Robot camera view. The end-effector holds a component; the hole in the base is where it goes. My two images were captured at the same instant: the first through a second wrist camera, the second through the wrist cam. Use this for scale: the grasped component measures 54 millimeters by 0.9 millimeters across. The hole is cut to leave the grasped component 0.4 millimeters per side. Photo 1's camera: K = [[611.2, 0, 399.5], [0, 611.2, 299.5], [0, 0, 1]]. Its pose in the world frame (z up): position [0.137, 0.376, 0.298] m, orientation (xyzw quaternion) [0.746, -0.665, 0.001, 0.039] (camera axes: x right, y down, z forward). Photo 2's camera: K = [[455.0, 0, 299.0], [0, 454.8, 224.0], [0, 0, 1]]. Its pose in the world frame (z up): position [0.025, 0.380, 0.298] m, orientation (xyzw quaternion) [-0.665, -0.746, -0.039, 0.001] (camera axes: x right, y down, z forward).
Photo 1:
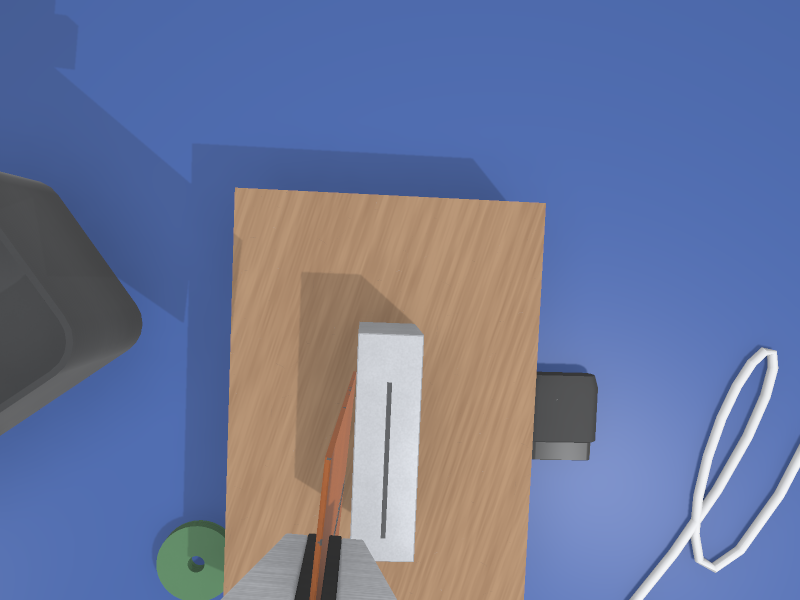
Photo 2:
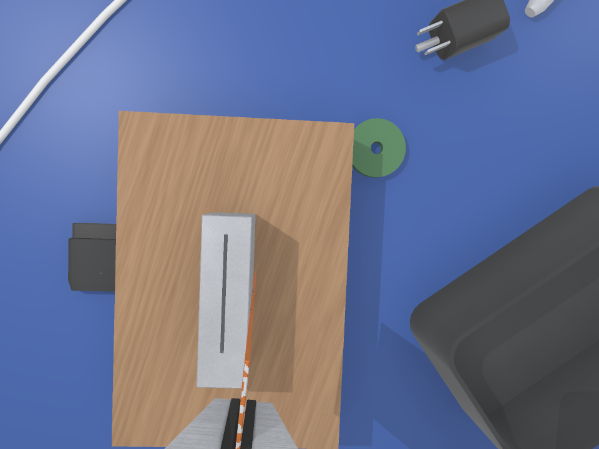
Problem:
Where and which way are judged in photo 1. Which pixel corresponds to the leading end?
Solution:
(344, 465)
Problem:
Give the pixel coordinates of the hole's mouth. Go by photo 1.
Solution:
(386, 460)
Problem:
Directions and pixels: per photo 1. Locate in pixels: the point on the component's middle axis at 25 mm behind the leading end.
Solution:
(338, 496)
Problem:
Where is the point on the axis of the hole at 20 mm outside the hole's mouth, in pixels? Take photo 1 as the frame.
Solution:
(388, 481)
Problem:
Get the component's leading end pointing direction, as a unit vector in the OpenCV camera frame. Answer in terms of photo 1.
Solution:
[-0.03, -0.03, 1.00]
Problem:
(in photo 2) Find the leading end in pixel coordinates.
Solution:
(247, 342)
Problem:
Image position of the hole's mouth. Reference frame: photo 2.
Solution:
(223, 294)
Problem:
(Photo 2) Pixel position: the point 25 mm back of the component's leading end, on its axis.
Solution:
(245, 368)
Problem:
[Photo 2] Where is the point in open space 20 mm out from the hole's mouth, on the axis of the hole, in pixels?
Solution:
(218, 304)
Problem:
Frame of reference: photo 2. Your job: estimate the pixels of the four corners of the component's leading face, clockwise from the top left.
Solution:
(253, 275), (256, 276), (241, 407), (239, 407)
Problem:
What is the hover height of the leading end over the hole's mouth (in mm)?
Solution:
36.9
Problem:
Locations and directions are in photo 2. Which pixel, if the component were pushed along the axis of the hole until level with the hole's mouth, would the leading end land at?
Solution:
(252, 317)
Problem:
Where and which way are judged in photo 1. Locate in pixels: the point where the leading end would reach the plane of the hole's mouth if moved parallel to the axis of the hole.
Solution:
(348, 430)
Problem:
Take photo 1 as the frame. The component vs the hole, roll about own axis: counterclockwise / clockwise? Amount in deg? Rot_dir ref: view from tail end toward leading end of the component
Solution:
4° clockwise
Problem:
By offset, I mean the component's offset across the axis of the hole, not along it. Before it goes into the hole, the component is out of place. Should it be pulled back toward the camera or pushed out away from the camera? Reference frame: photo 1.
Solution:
Pushed out
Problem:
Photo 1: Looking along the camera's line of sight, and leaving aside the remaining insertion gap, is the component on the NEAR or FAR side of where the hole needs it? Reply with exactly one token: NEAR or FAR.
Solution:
NEAR
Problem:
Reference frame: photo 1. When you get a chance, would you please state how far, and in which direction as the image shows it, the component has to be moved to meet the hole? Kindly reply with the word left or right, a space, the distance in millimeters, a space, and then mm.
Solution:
right 12.9 mm
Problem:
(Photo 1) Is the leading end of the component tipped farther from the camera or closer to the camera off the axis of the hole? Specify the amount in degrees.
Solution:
2° farther
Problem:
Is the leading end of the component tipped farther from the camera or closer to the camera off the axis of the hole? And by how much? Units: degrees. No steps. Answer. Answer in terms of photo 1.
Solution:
2° farther
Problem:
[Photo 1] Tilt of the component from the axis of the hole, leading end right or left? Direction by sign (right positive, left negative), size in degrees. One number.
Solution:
1
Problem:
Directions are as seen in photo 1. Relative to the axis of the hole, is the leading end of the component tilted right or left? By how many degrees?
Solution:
1° right
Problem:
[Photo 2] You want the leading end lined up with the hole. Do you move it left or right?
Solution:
left
